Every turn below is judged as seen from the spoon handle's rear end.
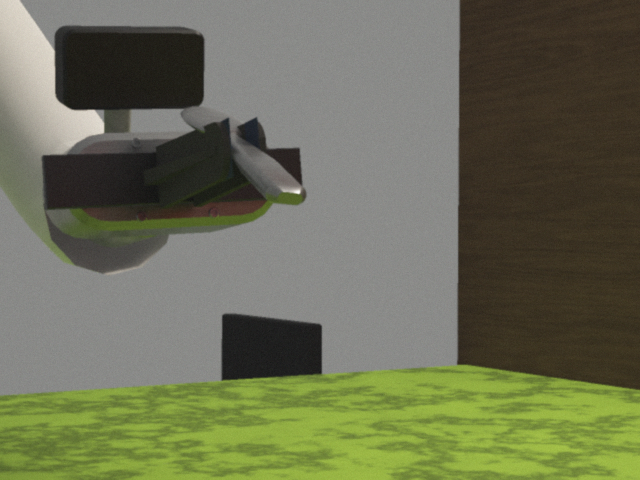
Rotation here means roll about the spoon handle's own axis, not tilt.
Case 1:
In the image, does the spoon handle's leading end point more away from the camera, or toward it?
Toward

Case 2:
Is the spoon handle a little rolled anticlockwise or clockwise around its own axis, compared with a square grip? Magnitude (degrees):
8° anticlockwise
